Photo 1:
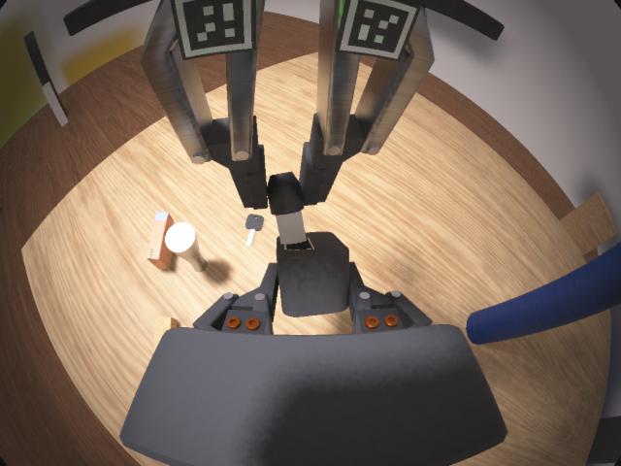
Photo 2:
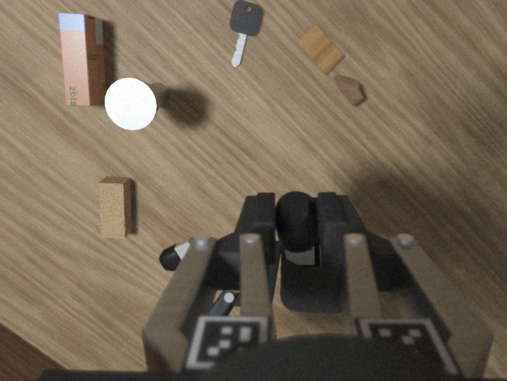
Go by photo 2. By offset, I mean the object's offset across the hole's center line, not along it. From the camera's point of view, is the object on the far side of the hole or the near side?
The near side
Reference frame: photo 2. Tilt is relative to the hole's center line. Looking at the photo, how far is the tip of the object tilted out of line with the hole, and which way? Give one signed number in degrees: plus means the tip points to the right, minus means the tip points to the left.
6°
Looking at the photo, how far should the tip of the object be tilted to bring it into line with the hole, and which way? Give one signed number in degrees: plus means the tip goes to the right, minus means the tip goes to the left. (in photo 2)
-6°
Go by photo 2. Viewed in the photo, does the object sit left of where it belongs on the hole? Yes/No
Yes
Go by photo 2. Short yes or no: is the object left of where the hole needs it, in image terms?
Yes
